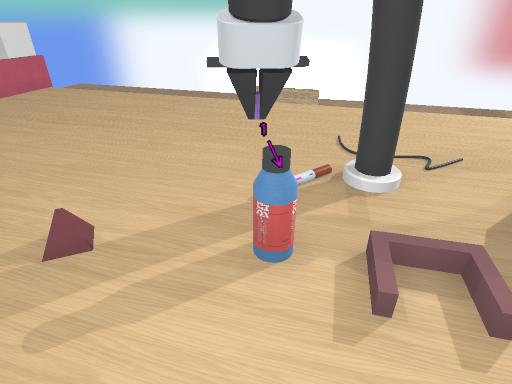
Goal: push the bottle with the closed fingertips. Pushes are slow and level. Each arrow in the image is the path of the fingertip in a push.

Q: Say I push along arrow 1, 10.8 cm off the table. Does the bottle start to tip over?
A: Yes

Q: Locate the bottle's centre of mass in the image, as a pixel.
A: (274, 210)
